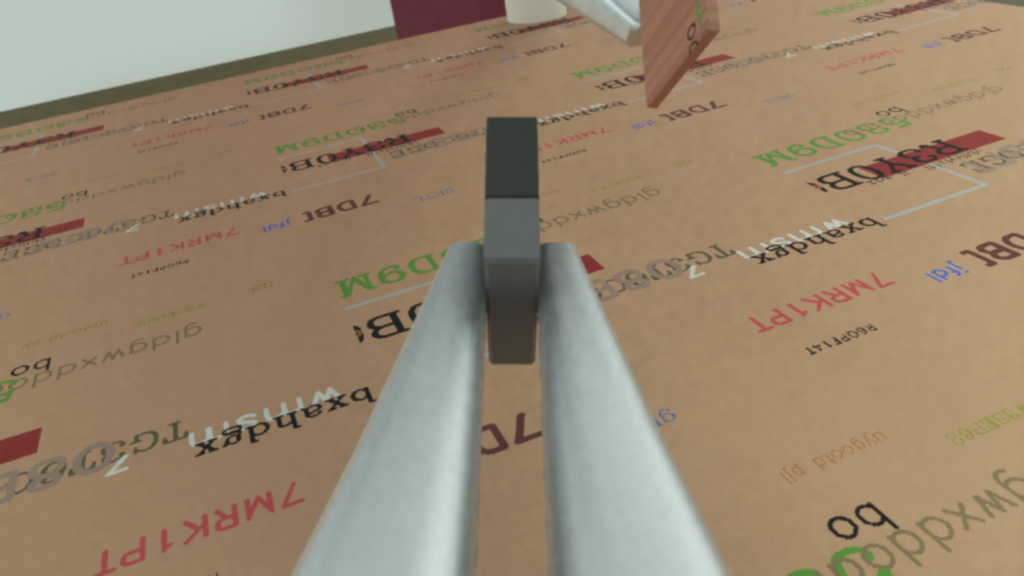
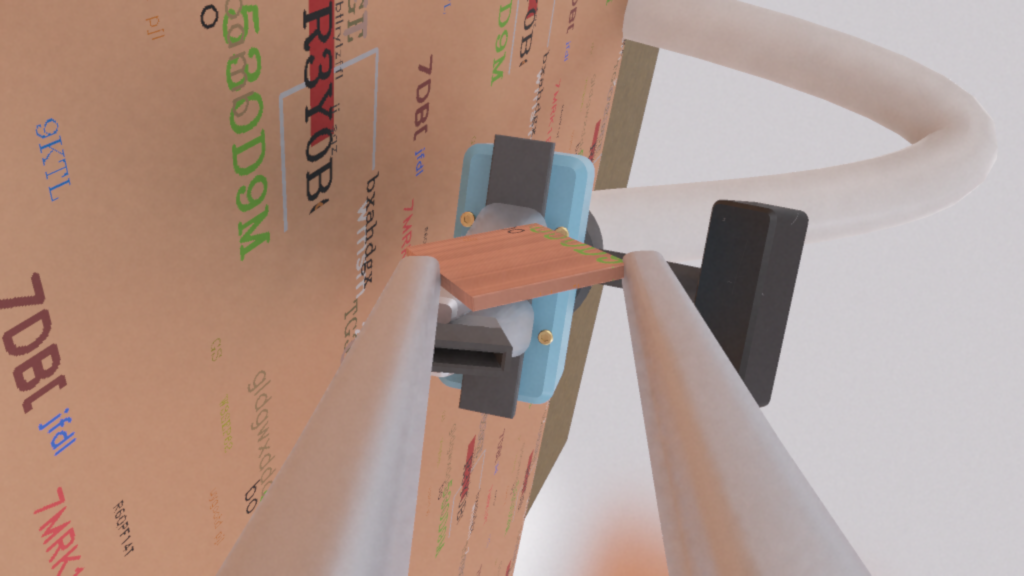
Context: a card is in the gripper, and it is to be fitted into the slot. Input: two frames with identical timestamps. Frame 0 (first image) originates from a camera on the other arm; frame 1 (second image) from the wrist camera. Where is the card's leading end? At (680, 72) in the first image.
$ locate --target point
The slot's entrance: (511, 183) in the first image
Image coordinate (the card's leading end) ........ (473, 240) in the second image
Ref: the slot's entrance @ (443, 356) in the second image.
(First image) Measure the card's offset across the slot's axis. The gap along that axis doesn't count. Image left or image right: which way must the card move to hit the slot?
Image left
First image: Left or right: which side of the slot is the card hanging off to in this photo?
right
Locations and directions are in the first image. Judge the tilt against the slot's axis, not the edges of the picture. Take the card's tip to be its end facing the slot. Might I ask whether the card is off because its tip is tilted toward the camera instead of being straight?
No
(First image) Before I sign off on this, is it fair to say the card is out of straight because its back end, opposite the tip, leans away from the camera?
No
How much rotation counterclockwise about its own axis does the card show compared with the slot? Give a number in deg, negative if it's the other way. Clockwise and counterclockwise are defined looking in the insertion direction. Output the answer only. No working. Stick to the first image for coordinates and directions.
14
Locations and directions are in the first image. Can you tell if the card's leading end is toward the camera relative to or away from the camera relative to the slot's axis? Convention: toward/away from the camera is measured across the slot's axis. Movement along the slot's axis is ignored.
Away
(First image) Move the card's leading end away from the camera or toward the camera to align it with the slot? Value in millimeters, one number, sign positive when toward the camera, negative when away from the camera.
4.7
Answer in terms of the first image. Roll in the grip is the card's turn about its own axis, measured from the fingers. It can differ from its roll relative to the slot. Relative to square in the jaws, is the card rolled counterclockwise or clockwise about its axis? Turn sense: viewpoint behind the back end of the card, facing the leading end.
Counterclockwise
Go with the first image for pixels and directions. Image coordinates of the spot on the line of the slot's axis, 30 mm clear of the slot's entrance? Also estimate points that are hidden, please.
(512, 48)
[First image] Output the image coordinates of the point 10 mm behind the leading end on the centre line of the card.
(676, 22)
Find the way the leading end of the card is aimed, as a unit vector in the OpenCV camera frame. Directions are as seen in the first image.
[0.01, 0.95, -0.31]
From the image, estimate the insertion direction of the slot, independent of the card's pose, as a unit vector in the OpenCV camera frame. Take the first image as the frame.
[0.00, 0.85, -0.53]
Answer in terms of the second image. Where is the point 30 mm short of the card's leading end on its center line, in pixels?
(548, 283)
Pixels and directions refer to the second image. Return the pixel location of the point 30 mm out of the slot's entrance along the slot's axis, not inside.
(458, 409)
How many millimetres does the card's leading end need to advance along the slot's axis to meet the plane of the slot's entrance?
24.5 mm
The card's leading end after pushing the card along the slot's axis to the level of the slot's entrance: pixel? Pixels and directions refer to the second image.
(458, 220)
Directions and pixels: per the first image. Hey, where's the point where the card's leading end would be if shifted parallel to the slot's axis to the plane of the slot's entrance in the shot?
(698, 185)
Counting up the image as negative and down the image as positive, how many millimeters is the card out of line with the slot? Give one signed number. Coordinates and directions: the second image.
-28.5 mm
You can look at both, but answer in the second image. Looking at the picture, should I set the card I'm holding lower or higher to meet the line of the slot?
lower
